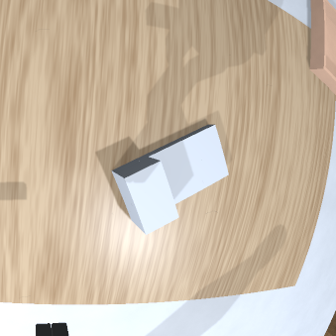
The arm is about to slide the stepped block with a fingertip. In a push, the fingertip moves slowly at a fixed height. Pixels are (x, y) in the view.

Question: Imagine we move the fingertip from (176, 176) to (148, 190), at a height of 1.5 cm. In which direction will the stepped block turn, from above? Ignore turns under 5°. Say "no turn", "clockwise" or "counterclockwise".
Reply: no turn

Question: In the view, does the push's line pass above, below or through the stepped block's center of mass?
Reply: Through it

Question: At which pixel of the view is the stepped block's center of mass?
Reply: (165, 180)

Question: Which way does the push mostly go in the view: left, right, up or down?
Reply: left
